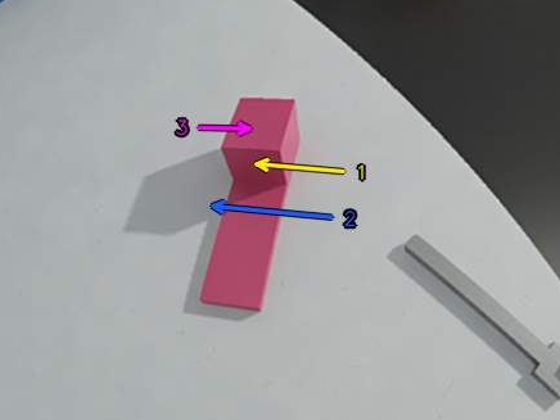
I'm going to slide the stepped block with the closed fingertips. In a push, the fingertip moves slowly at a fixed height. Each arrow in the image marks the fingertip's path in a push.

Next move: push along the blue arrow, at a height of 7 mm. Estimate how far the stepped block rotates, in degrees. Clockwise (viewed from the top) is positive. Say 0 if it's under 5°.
48
